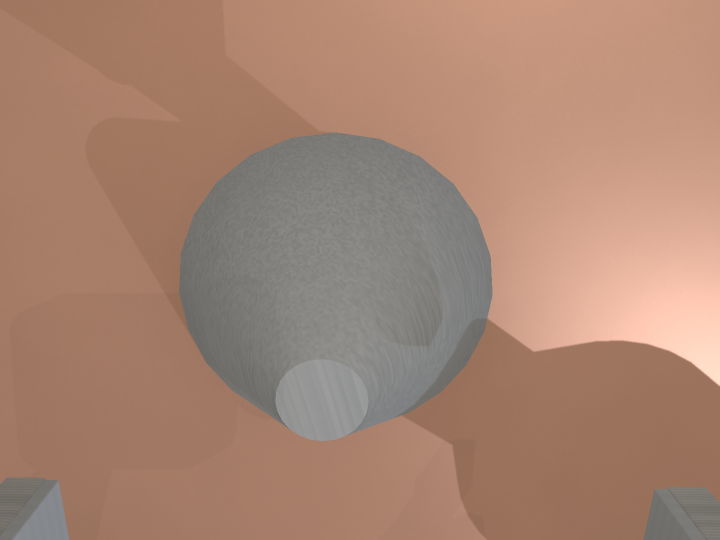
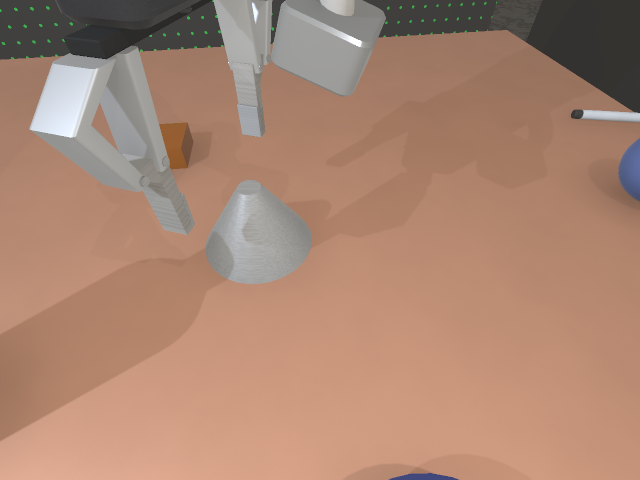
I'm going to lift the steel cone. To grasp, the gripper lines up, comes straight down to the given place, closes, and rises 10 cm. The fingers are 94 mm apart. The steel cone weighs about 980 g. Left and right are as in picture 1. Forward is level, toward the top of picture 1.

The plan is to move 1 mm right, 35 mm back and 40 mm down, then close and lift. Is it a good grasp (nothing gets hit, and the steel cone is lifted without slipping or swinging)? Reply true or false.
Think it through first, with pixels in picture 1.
Open fingertips: (174, 514) and (549, 519)
Their height above the table: 28 mm
Way in: clear.
Between the pads: nothing. They close 17 mm to the side of it.
Answer: false

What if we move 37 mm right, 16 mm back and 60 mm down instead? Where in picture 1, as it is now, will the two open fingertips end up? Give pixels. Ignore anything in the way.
(322, 404) and (665, 410)

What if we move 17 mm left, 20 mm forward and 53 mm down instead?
(94, 291) and (483, 297)

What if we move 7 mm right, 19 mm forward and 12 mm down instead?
(124, 376) and (669, 384)
